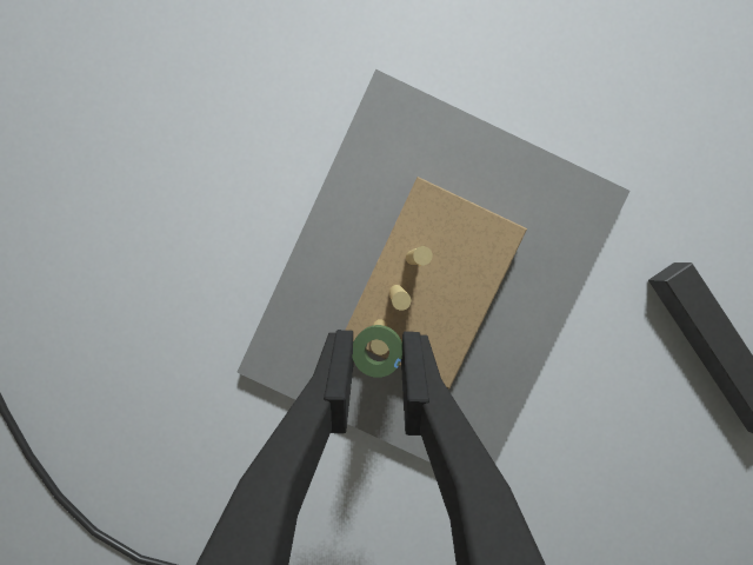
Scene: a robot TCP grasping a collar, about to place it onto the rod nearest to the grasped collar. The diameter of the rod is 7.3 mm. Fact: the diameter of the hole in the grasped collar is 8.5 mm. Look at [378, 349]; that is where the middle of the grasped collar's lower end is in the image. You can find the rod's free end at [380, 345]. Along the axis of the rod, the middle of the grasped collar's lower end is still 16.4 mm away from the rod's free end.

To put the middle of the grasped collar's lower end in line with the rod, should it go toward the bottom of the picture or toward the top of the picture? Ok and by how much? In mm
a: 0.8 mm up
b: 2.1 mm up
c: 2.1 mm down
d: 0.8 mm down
c
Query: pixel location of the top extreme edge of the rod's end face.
[380, 336]
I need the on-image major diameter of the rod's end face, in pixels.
19 px
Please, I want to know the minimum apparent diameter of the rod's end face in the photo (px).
19 px
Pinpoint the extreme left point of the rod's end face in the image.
[370, 345]
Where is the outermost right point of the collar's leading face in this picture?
[403, 350]
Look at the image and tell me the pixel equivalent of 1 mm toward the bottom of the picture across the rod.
2.6
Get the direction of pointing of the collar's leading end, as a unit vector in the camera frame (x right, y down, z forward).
[0.14, -0.05, 0.99]
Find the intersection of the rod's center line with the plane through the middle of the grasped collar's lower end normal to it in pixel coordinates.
[380, 355]
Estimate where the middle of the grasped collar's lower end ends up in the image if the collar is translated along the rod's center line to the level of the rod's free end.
[378, 340]
